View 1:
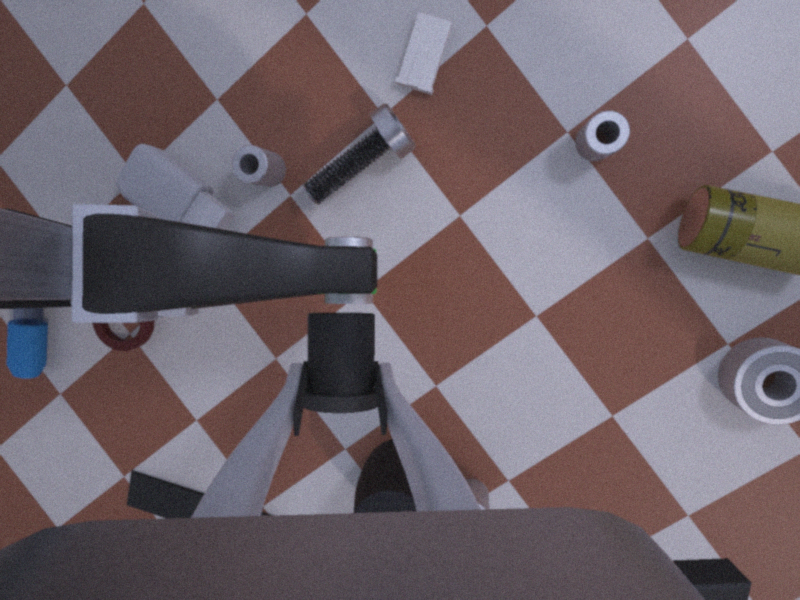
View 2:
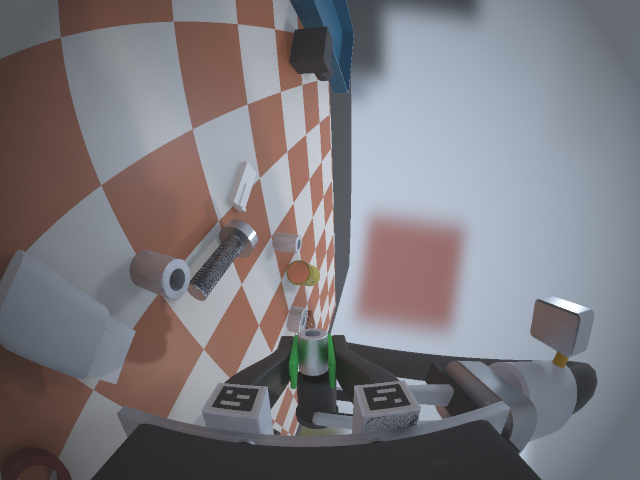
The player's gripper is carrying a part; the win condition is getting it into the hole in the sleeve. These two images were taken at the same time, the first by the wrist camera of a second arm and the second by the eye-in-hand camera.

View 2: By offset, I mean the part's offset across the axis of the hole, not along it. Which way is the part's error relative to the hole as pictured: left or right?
Left

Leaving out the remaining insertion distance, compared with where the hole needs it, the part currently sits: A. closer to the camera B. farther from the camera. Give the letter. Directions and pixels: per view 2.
B
